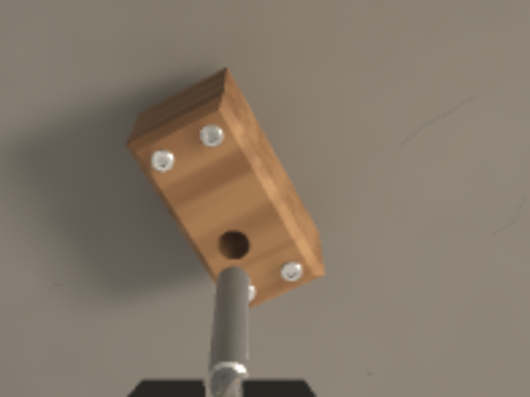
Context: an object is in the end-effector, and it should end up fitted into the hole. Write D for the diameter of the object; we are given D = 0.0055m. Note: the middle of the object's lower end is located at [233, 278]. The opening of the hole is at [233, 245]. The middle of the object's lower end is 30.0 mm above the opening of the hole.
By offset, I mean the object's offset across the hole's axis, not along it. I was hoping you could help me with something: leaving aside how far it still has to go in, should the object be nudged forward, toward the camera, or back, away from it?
back
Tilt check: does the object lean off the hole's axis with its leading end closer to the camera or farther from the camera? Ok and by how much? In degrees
0.0°
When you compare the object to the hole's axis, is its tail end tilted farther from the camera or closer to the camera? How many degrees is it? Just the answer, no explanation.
0.0°
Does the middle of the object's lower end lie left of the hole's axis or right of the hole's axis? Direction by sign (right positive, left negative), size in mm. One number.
+0.4
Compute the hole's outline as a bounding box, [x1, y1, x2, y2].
[217, 230, 250, 259]
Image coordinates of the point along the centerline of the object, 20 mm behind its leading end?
[229, 349]
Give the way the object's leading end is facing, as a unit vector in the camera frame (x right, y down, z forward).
[0.00, -0.46, 0.89]
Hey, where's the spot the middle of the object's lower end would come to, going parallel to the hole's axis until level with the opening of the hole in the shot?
[237, 203]
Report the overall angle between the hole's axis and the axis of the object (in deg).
0.0
